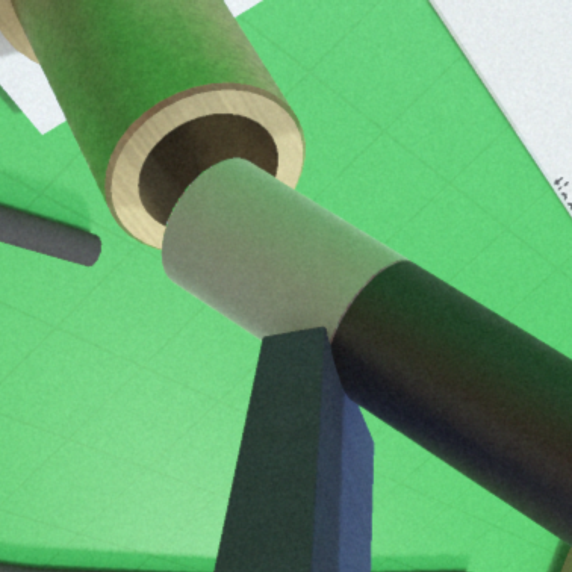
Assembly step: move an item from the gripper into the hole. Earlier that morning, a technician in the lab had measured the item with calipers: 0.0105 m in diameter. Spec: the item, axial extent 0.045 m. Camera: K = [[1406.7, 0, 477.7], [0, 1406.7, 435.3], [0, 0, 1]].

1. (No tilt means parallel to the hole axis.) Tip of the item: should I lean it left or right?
Right.
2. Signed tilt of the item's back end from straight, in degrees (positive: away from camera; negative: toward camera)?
+9.9°
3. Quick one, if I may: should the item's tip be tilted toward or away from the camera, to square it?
Away
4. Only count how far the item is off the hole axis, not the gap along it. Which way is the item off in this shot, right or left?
It's off to the left.
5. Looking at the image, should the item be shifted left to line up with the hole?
No
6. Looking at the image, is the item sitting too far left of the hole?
Yes
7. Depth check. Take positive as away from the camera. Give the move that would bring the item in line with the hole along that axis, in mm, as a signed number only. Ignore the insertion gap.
+5.1
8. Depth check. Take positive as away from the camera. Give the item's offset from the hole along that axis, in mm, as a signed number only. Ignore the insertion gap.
-5.1
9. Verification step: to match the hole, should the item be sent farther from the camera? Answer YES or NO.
YES
